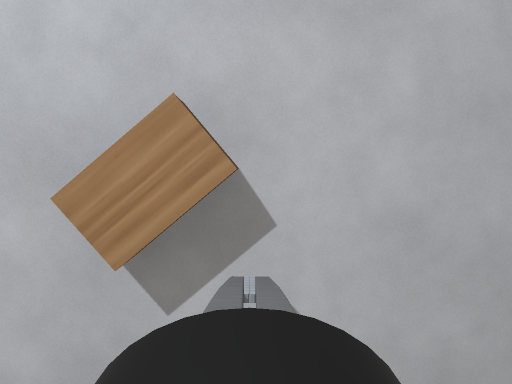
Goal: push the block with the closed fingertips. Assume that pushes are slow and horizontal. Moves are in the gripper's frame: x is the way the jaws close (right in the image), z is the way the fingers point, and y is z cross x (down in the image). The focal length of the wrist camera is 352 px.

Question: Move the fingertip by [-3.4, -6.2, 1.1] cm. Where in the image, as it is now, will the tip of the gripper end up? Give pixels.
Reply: [174, 140]

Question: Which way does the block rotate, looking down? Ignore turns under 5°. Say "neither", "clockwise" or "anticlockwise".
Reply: anticlockwise
